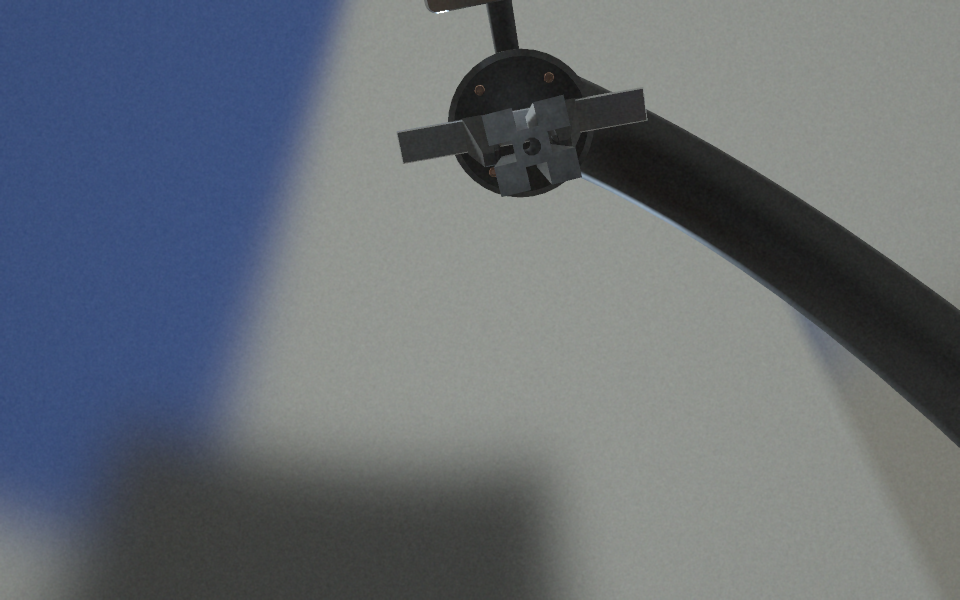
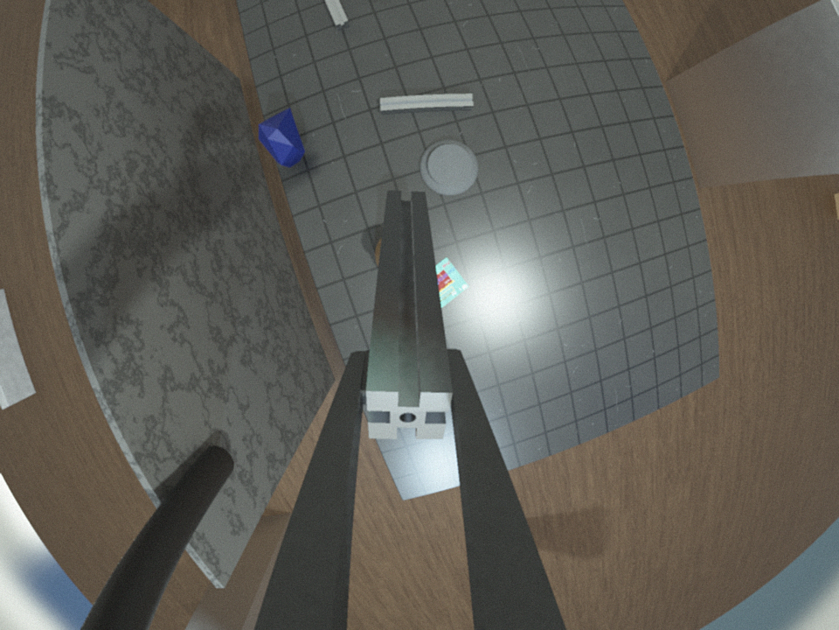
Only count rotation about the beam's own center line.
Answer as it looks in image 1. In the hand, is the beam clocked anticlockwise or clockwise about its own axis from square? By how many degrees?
anticlockwise, 4 degrees

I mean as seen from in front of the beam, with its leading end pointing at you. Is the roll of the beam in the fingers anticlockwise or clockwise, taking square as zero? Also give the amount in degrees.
anticlockwise, 4 degrees

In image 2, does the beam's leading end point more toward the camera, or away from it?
away
